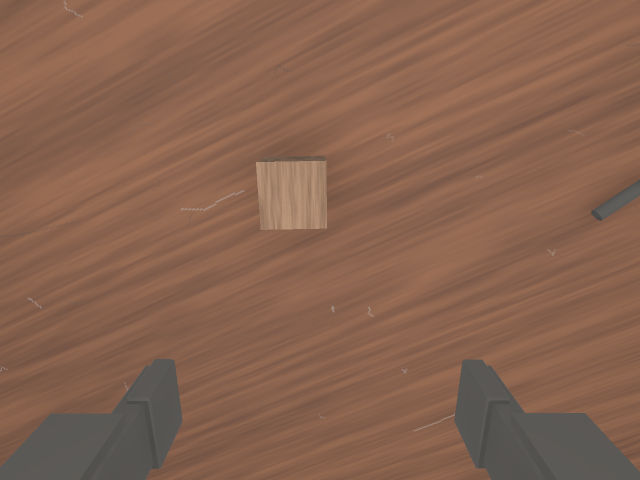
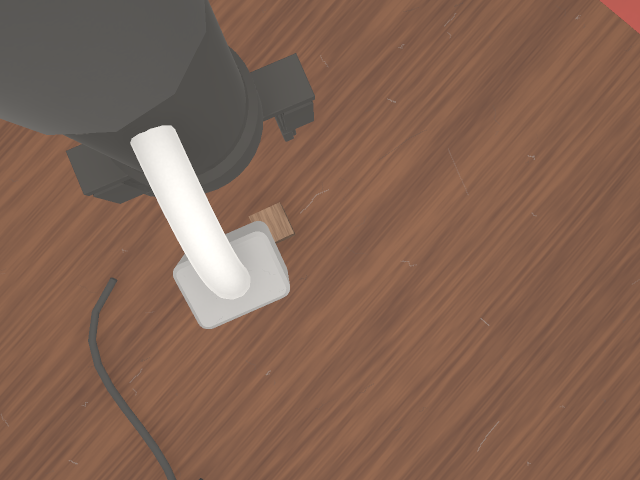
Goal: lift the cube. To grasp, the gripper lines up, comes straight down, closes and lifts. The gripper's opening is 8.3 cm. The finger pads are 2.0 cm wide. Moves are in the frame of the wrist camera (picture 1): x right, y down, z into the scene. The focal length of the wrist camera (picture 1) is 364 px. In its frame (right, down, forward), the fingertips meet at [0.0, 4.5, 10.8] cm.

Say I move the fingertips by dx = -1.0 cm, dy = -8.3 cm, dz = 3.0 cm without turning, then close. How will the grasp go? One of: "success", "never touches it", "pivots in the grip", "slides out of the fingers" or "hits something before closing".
success
